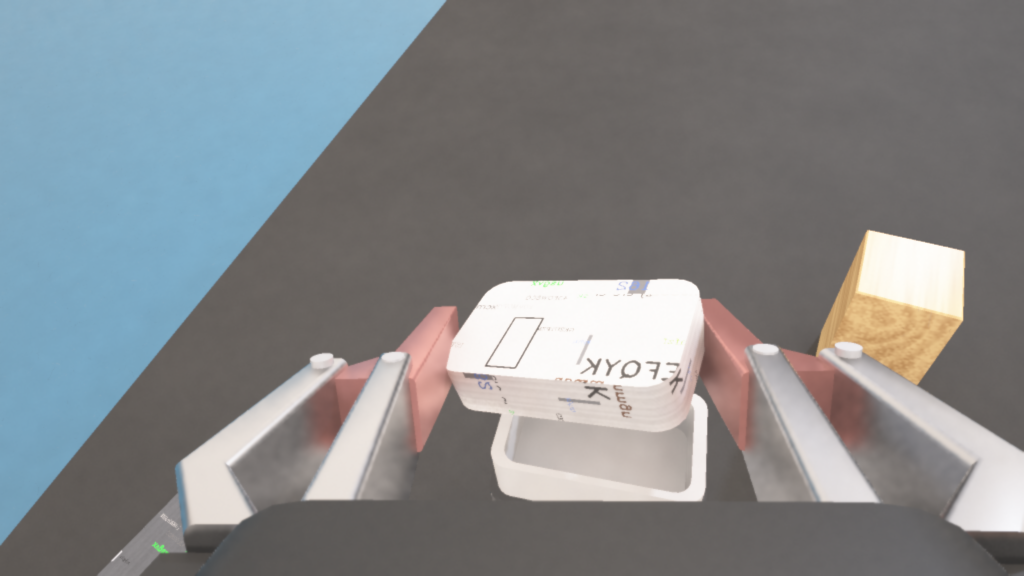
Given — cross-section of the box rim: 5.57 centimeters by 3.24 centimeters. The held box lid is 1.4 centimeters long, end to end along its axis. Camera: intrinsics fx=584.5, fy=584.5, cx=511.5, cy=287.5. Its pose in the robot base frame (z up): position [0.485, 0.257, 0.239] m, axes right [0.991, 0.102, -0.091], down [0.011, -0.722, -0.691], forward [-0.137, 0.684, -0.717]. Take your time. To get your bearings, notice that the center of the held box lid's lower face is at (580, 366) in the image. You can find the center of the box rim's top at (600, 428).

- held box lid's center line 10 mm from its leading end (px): (570, 337)
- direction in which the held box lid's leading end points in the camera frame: [0.31, 0.79, 0.52]
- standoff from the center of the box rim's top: 20 mm
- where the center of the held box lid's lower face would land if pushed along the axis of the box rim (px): (580, 408)

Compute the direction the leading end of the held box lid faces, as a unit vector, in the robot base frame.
[0.25, -0.18, -0.95]

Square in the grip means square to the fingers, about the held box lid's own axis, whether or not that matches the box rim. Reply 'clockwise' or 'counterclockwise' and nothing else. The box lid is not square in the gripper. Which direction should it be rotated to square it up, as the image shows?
counterclockwise

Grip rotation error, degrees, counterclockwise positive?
-21°

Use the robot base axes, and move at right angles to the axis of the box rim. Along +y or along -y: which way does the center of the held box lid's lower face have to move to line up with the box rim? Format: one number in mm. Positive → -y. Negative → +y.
6

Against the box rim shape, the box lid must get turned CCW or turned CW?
CCW

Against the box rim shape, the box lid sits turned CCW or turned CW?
CW

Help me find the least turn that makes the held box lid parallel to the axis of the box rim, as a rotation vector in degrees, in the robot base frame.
[11, 14, 0]

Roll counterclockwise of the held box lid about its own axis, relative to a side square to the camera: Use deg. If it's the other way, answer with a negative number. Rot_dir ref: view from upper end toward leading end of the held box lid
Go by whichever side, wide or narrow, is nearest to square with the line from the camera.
-32

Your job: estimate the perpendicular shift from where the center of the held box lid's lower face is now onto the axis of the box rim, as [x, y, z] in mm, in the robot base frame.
[5.4, -6.3, 0.0]

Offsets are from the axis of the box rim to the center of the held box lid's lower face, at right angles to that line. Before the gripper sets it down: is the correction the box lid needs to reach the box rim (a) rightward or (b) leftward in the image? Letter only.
a

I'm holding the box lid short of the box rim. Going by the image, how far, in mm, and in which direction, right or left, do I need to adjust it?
5 mm, right

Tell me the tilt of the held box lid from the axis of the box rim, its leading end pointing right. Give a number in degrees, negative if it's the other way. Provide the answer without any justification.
14

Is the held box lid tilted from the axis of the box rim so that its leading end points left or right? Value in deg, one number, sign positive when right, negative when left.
14

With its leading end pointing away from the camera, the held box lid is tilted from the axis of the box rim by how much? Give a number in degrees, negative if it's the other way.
-11

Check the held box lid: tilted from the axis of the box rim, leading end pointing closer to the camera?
yes

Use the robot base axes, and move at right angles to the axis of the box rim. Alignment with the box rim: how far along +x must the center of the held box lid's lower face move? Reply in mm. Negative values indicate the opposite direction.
5

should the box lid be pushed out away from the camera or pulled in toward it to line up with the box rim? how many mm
pulled in toward the camera, 6 mm
